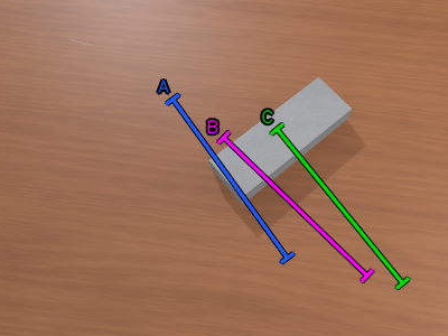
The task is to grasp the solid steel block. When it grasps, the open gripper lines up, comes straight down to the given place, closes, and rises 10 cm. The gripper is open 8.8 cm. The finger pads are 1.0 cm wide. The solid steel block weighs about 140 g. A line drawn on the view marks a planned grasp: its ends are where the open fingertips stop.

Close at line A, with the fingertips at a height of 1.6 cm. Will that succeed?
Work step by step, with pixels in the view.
Open fingertips: (172, 99) and (287, 257)
Way in: clear.
Between the pads: nothing. They close 0.4 cm short of it.
Answer: No.
